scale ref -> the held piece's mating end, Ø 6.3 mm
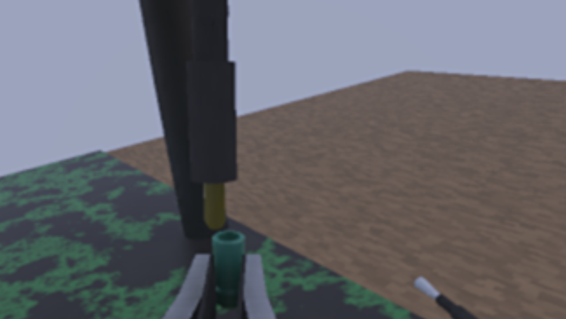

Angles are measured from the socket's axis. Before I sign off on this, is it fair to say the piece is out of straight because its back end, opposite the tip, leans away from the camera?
Yes

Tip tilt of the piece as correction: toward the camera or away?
As correction, the tip should be tilted 7° away from the camera.

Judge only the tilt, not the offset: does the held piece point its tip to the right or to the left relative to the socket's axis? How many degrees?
left, 1°

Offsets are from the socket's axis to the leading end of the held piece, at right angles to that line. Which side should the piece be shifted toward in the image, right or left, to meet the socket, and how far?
Right, 3.8 mm
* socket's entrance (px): (228, 236)
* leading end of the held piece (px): (215, 227)
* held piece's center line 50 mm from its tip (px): (210, 55)
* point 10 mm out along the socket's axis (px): (227, 206)
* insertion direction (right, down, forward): [0.00, 0.92, 0.39]
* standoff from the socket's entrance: 3.2 mm
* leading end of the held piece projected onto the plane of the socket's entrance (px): (216, 237)
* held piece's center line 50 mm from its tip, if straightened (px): (208, 56)
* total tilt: 7°
